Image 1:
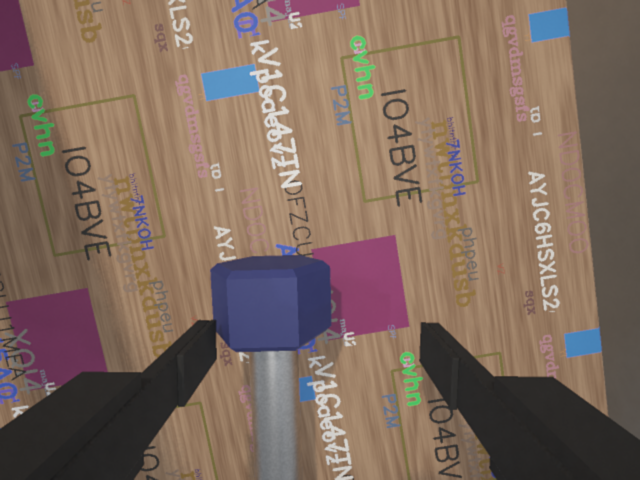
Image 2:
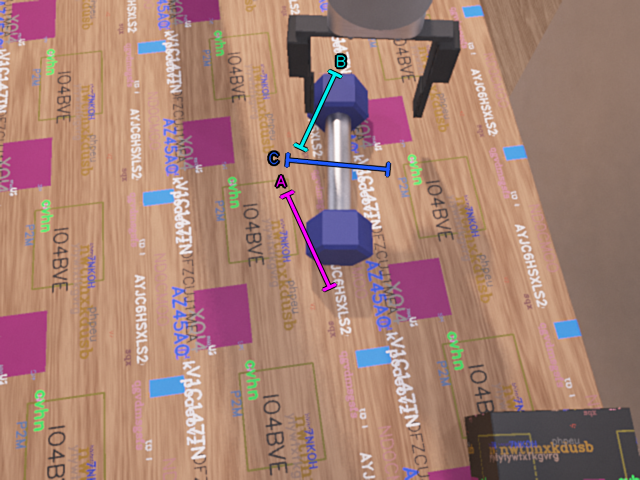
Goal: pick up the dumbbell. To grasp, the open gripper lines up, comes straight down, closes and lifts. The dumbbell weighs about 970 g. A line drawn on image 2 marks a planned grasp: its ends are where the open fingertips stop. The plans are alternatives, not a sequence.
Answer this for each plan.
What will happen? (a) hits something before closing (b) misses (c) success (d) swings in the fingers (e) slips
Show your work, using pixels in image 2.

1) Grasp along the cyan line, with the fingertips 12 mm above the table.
Open fingertips: (300, 147) and (335, 73)
Way in: clear.
The fingers overlap it by 38 mm from their tips.
Width at the pads: 40 mm
Once gripped, the pads press on it about 10° from head-on.
Weight: about 970 g
Center of mass: (338, 167), 72 mm horizontally from the middle of where it's gripped
That's more twist than the pads can resist.
Answer: d

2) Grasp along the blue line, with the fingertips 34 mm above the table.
Open fingertips: (287, 159) and (388, 169)
Way in: clear.
The fingers overlap it by 3 mm from their tips.
They meet a corner or a slope.
That's too steep for friction to hold.
Answer: e
